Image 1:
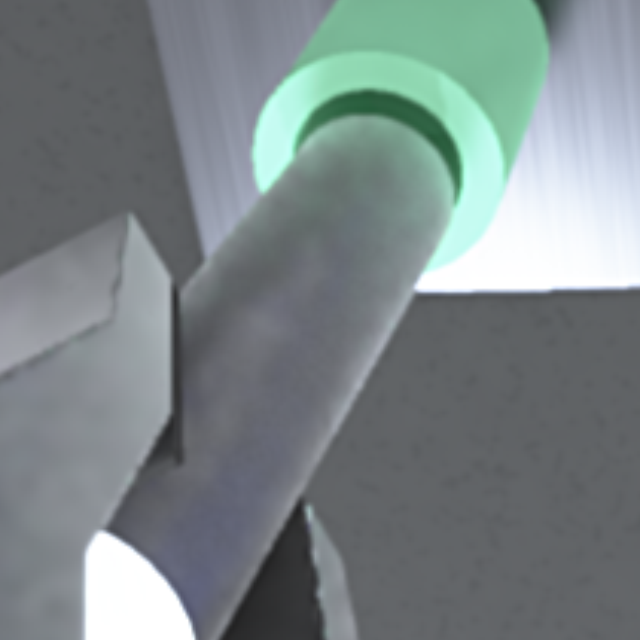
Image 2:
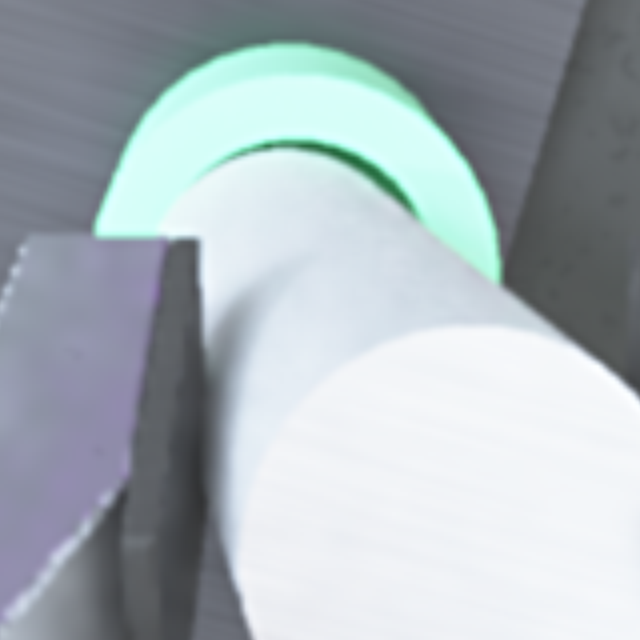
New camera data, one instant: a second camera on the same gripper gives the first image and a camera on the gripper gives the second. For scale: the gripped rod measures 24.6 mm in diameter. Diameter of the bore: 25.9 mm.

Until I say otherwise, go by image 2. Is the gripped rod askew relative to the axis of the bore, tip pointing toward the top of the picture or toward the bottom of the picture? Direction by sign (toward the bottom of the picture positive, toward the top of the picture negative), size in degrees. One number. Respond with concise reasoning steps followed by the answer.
Tip at [282, 286]
50 mm back along its center line: [346, 379]
If it were straight, that would be at [291, 383]
The difference has a component of 3.3 px toward the top of the picture
At about 13.61 px/mm, that's 3.3 / 13.61 = 0.2 mm
Its tail end leans asin(0.2 / 50) = 0° that way
Final answer: 0
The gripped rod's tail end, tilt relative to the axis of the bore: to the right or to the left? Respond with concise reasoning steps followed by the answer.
Tip at [282, 286]
50 mm back along its center line: [346, 379]
If it were straight, that would be at [291, 383]
The difference has a component of 55.9 px to the right
At about 13.74 px/mm, that's 55.9 / 13.74 = 4.1 mm
Its tail end leans asin(4.1 / 50) = 5° that way, so its tip points to the left
Final answer: Right
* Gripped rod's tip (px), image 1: [370, 195]
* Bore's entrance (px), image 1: [376, 169]
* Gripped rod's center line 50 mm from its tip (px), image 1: [261, 353]
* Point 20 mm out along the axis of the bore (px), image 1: [344, 233]
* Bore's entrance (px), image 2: [295, 277]
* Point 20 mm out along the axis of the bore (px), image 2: [299, 310]
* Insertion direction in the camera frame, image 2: [-0.06, -0.06, 1.00]
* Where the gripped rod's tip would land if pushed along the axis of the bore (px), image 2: [281, 277]
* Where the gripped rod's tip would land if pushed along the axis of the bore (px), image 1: [380, 176]
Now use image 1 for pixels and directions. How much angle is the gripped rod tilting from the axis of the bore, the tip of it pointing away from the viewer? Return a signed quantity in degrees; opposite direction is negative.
3
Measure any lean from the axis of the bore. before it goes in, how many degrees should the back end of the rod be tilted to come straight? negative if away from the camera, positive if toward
-3°
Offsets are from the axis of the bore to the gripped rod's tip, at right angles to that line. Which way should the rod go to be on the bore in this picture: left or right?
left
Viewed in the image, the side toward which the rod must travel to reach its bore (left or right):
Left
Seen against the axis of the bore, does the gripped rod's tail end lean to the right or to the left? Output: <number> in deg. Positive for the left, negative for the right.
4
